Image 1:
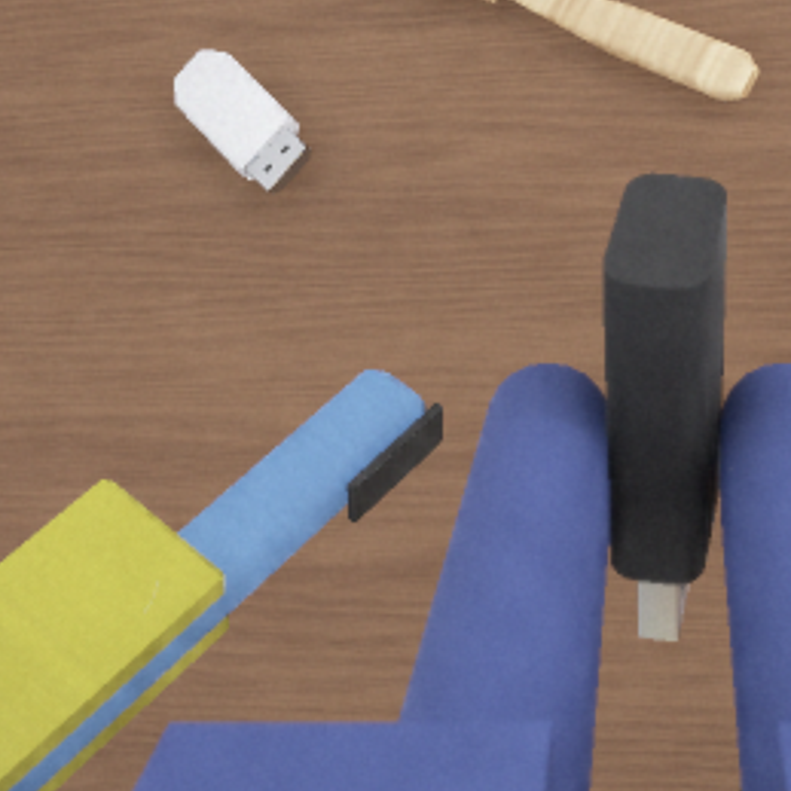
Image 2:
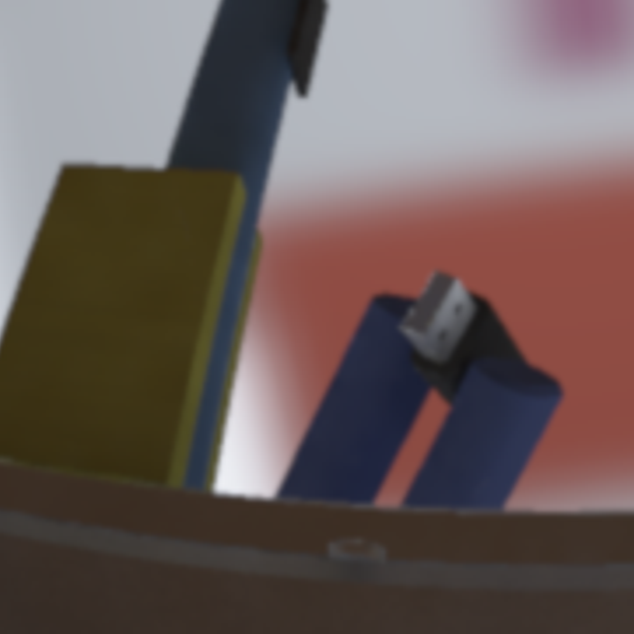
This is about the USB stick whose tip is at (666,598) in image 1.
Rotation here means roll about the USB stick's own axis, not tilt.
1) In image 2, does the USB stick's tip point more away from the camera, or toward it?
toward
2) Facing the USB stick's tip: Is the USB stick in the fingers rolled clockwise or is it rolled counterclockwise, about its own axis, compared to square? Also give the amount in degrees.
counterclockwise, 9 deg
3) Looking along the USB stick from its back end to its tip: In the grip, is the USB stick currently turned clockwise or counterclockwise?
clockwise
